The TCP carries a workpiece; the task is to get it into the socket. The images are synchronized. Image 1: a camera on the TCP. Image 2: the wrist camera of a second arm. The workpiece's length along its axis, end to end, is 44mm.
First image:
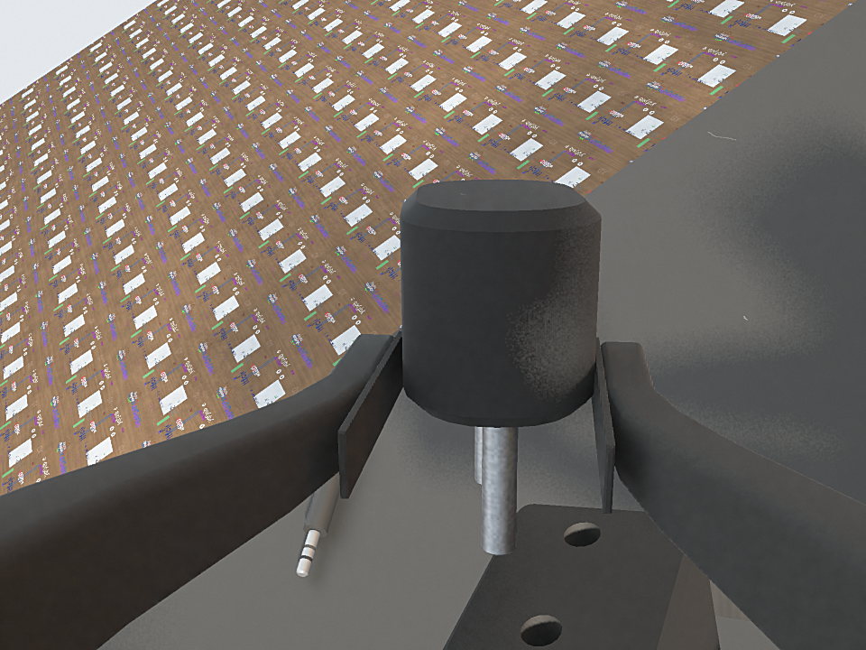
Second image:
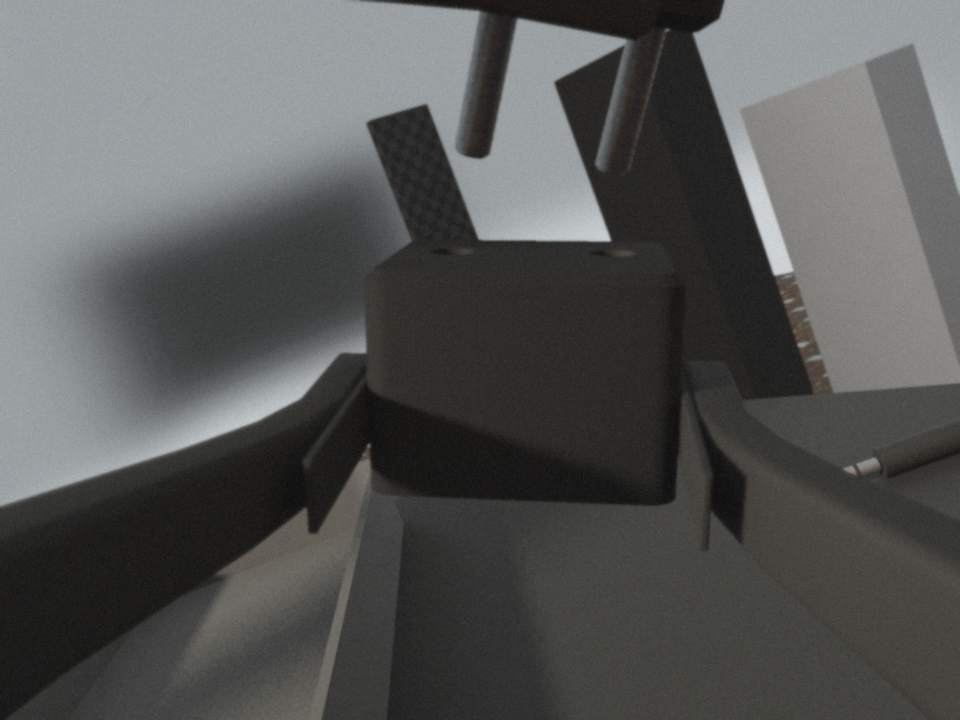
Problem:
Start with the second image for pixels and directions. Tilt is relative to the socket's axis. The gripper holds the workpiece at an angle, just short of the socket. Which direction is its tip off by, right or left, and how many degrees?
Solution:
Left, 12 degrees
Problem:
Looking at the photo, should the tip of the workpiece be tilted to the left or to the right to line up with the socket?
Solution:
To the right.
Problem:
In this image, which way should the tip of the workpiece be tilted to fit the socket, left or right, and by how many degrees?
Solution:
Right, 12 degrees
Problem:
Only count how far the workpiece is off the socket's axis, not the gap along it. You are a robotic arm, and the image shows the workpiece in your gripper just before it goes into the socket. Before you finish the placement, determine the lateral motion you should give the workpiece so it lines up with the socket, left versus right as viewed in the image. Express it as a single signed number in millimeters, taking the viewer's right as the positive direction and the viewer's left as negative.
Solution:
-1 mm
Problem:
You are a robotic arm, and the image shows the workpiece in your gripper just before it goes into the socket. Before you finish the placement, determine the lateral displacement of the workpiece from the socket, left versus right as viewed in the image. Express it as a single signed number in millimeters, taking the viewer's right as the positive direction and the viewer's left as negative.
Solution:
+1 mm
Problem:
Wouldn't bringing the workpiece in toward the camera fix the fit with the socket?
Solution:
Yes
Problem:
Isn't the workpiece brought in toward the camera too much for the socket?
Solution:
No
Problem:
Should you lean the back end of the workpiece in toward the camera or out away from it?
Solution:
away
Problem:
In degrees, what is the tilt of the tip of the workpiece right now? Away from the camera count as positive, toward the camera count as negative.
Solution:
+10°
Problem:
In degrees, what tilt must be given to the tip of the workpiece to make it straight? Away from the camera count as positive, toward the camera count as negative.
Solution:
-10°
